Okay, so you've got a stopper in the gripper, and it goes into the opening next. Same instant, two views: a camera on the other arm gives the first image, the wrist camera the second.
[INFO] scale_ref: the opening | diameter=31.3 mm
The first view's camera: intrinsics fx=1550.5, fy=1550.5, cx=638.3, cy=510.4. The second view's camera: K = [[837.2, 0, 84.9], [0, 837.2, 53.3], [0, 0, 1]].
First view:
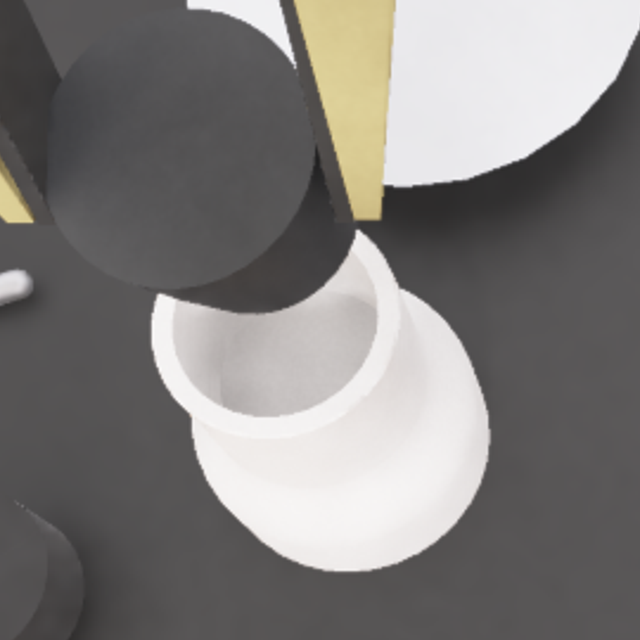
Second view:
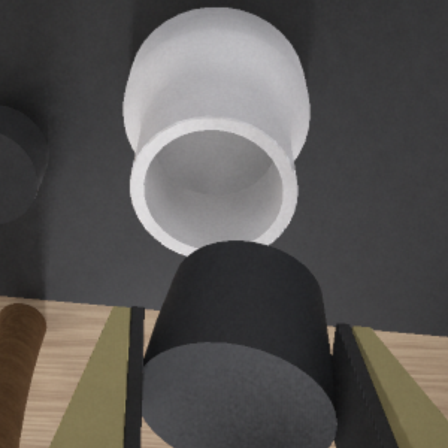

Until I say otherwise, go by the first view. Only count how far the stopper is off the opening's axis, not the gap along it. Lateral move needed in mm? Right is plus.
-6.9 mm

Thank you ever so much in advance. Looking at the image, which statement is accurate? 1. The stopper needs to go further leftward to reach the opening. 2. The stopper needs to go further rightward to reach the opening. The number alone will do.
1

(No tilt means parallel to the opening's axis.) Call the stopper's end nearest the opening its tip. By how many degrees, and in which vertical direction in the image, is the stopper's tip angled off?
11° up

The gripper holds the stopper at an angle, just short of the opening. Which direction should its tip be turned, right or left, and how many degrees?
Left, 5 degrees
